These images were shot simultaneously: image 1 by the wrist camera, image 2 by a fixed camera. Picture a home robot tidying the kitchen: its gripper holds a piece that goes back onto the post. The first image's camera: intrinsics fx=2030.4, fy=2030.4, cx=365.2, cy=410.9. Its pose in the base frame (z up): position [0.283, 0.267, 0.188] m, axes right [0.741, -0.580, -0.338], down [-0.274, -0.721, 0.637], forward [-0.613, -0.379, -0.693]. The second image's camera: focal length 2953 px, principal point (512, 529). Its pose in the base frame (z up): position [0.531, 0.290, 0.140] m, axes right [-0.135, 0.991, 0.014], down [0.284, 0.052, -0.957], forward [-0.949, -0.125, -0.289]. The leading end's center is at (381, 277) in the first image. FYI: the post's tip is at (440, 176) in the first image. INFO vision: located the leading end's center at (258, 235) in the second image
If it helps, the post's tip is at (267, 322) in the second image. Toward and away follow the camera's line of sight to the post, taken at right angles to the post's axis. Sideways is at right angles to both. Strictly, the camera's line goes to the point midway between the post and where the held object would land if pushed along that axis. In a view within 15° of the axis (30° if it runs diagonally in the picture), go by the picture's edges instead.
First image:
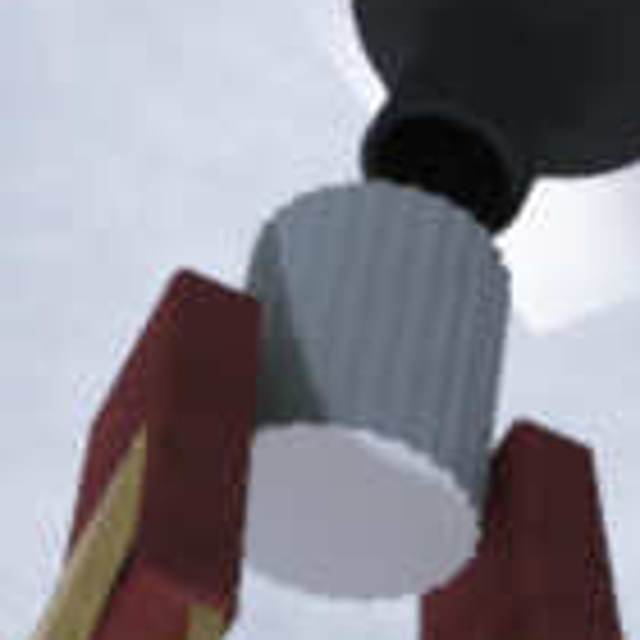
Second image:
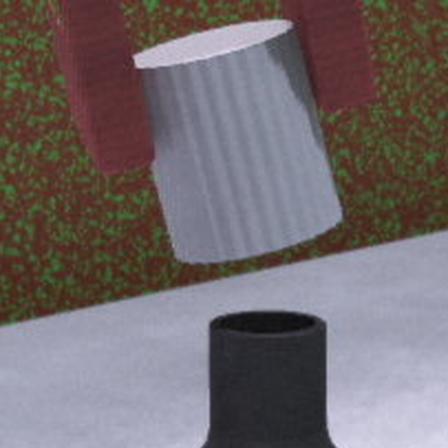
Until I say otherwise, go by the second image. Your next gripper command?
Tilt the piece's back end 13.5° right, pivoting on its leading end. Shift the piece 1 mm right and 4 mm to the near side. Then push it straight on.
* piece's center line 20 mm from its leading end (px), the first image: (342, 478)
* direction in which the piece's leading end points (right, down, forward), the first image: [0.14, -0.76, 0.64]
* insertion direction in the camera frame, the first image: [0.34, -0.64, 0.69]
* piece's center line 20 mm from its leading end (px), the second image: (216, 73)
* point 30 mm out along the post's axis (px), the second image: (264, 70)
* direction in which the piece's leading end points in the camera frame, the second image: [0.22, 0.92, 0.32]
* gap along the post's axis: 10 mm
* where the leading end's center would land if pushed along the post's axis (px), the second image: (259, 315)
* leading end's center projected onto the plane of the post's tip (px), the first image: (421, 206)
